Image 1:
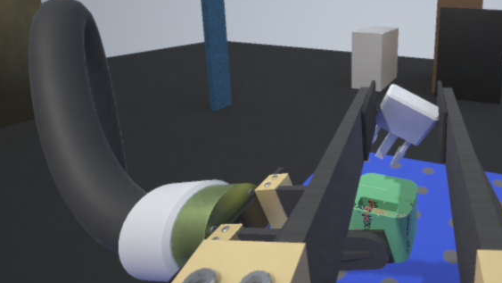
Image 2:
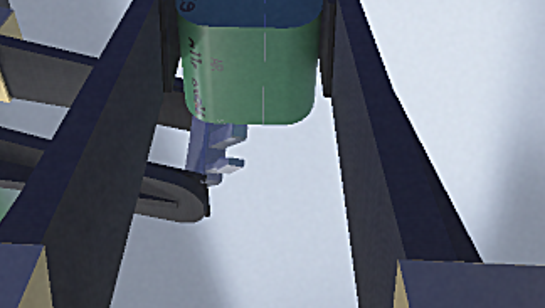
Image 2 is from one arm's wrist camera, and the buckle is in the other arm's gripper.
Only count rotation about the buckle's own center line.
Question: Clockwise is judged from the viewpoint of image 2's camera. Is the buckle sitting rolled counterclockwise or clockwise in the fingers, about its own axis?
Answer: Counterclockwise
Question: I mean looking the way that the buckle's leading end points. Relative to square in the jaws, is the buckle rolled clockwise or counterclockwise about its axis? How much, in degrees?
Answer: Clockwise, 17°
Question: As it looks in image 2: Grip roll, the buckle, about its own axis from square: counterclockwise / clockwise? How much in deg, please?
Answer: Counterclockwise, 17°
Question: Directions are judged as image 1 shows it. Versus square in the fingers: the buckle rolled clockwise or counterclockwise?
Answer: Clockwise
